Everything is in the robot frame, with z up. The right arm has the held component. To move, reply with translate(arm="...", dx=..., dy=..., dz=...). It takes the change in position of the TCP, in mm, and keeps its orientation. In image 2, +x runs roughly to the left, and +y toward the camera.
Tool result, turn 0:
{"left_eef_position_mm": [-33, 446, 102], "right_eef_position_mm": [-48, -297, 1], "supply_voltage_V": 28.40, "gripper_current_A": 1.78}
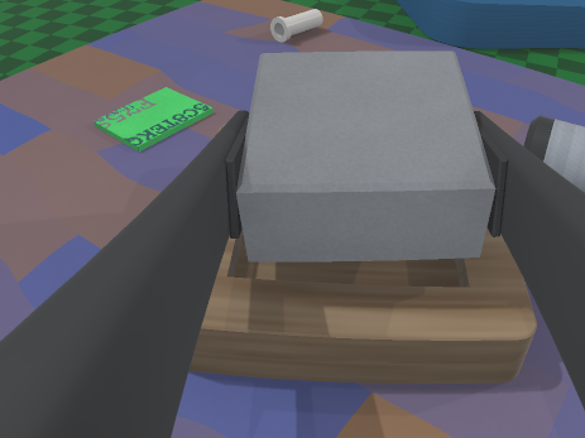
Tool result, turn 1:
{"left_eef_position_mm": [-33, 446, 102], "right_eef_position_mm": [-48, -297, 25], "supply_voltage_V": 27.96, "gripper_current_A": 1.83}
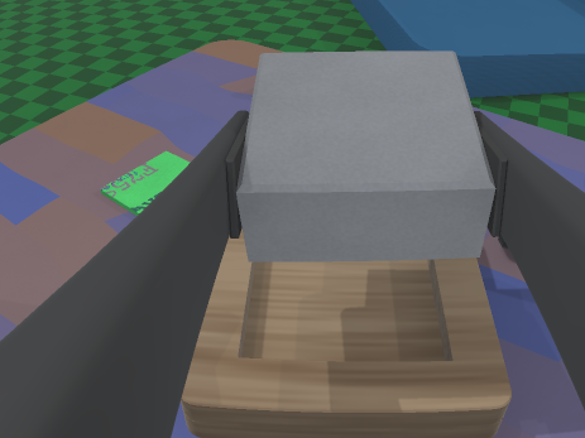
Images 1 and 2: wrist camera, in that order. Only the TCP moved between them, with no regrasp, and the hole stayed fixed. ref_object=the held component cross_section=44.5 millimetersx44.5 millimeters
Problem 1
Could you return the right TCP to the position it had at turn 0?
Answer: translate(arm="right", dx=0, dy=0, dz=-24)
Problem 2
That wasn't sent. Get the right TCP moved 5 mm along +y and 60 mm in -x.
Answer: translate(arm="right", dx=-60, dy=5, dz=0)
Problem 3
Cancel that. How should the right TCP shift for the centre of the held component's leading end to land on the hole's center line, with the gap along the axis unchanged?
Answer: translate(arm="right", dx=2, dy=-1, dz=0)
